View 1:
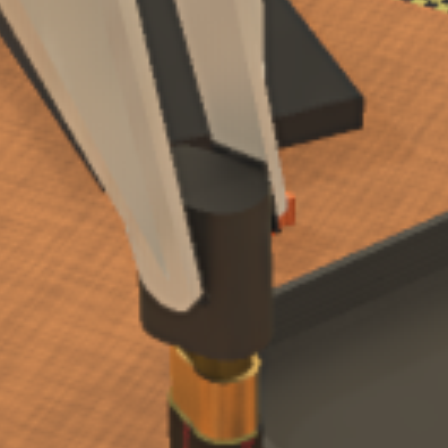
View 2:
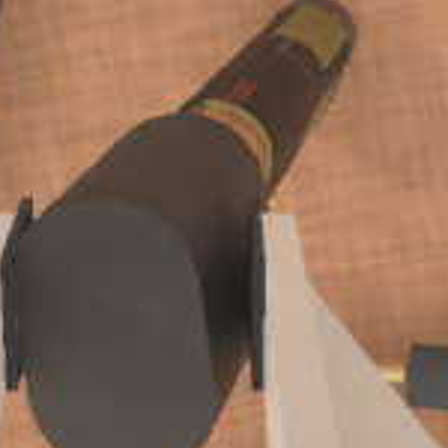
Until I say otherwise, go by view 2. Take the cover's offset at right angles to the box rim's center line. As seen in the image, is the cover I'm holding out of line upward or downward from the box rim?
upward

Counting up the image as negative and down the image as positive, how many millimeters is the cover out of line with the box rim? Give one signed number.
-1 mm

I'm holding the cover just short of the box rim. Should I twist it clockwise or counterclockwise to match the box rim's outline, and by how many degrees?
Clockwise, 30 degrees.

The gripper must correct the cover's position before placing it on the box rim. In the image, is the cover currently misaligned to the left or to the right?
To the right

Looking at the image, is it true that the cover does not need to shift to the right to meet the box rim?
Yes

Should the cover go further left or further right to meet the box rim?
left

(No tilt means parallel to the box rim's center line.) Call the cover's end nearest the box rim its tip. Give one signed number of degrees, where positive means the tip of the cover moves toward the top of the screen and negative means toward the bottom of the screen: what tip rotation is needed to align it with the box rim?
-2

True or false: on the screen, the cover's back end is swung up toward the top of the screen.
False

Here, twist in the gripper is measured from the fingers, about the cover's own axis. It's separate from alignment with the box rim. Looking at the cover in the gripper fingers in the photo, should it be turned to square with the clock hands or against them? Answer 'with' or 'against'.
with

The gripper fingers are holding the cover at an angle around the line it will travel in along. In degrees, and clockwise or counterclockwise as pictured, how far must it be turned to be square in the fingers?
8 degrees, clockwise

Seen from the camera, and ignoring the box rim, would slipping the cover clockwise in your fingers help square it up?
Yes
